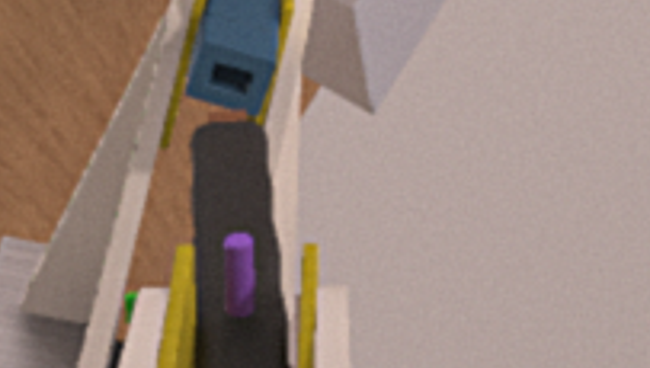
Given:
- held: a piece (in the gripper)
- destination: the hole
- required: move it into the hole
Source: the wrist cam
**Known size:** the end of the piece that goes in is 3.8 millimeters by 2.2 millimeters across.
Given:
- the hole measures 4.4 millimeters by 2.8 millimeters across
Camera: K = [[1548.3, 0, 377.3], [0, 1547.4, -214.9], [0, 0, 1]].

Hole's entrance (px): (230, 79)
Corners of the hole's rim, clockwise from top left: (214, 62), (253, 74), (246, 96), (207, 85)
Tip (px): (227, 120)
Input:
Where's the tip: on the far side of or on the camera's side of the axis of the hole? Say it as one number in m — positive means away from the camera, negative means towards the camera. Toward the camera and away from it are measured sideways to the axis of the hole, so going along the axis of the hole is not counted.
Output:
-0.0011
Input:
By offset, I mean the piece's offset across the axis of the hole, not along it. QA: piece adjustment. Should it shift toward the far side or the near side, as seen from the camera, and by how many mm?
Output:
Far side, 1.1 mm
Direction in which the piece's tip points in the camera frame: [-0.12, -0.24, 0.96]
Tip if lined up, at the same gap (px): (224, 129)
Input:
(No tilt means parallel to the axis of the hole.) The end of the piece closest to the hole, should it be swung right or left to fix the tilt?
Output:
It should be swung right.
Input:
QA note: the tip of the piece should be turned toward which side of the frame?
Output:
Right
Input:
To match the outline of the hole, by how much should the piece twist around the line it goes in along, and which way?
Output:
Clockwise, 19°.
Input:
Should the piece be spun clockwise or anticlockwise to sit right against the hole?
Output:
clockwise
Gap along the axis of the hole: 0.0107 m
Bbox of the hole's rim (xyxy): [207, 62, 253, 96]
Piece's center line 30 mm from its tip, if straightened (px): (206, 299)
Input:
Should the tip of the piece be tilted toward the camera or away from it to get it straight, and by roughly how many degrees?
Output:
Toward the camera, 3°
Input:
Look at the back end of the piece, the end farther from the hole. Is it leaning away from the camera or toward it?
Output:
Toward it
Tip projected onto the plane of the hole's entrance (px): (233, 71)
